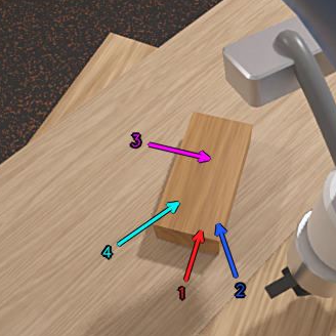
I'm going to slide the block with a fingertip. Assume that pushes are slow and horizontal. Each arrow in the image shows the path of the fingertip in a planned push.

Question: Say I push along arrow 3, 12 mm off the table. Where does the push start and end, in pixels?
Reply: From (149, 144) to (208, 158)

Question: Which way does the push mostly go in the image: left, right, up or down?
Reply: right

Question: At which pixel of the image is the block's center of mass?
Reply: (205, 180)

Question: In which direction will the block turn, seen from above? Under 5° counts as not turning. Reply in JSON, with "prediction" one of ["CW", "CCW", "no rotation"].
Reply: {"prediction": "CW"}
